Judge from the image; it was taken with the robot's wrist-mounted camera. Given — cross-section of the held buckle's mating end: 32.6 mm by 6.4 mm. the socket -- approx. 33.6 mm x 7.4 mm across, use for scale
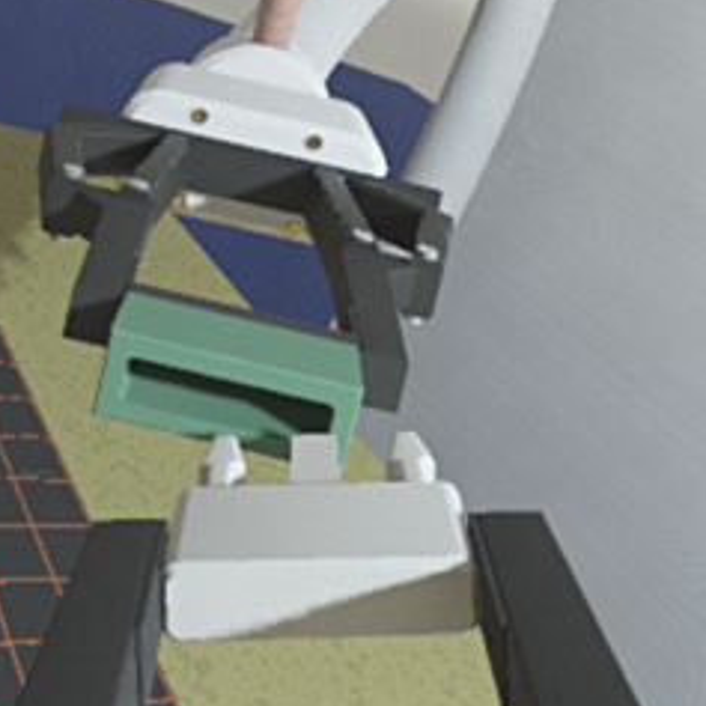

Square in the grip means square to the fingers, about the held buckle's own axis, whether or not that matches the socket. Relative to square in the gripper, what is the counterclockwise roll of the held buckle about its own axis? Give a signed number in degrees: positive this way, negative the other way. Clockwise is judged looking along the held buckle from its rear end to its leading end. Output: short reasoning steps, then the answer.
Across its leading end, its midline runs from [214, 457] to [416, 452]
Square in the fingers, that would run from [214, 457] to [416, 453]
So it's rolled about 0°
Answer: 0

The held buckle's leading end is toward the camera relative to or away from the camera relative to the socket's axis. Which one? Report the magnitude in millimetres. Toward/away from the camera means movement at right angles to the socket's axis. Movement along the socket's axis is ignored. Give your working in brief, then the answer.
Leading end at [314, 455], socket at [226, 402]
Gap along the axis ≈ 11.6 mm
Pushed straight in, it lands at [313, 418]
Its miss has a component of 10.4 px away from the camera
Scale that way ≈ 6.25 px/mm
Offset = 10.4 / 6.25 = 1.7 mm
Answer: away, 1.7 mm

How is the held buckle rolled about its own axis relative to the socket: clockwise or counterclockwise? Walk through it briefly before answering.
Across its leading end, its midline runs from [214, 457] to [416, 452]
Matched to the socket, that would run from [216, 431] to [413, 479]
So it's rolled about 15° counterclockwise
Answer: counterclockwise

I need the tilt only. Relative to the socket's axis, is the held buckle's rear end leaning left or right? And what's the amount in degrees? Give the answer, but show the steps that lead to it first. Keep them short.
Leading end at [314, 455]
30 mm back along its center line: [318, 580]
If it were straight, that would be at [318, 580]
The difference has a component of 0.0 px right
At about 8.51 px/mm, that's 0.0 / 8.51 = 0.0 mm
Its rear end leans asin(0.0 / 30) = 0° that way
Answer: 0°

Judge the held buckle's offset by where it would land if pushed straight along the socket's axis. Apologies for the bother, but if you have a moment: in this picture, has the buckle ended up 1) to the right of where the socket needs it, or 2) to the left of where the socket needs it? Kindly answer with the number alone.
1

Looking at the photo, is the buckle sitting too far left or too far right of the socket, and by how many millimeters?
Too far right, 13.7 mm

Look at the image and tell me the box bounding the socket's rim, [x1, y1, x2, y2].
[117, 355, 337, 450]

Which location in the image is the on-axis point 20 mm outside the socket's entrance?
[217, 466]
